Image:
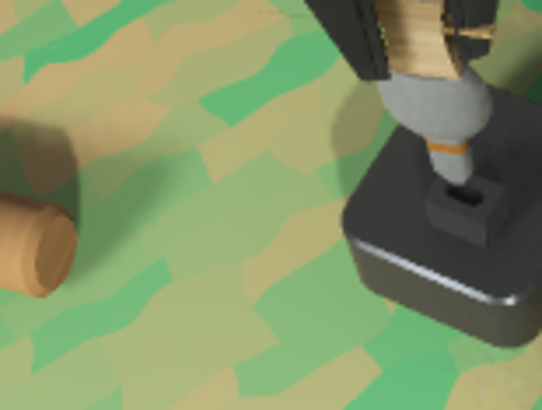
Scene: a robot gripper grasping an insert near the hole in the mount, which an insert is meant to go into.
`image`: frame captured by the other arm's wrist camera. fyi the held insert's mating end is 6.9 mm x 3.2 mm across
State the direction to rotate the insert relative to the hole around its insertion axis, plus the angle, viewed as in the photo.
clockwise, 12.6°
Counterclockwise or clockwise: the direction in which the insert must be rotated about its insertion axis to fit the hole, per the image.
clockwise
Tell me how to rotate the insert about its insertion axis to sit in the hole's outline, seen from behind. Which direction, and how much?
Clockwise, 12.6 degrees
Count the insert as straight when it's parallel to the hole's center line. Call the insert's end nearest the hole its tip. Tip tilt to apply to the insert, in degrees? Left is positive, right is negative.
+2.6°
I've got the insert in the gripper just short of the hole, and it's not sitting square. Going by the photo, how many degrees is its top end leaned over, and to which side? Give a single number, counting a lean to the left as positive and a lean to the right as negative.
2.6°
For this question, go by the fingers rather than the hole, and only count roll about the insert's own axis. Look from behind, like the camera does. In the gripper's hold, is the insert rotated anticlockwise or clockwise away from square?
It's rotated clockwise by 25.8 degrees.
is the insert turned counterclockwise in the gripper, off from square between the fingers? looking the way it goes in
no
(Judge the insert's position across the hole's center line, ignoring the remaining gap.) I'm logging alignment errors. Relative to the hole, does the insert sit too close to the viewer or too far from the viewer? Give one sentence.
It sits too close to the viewer.
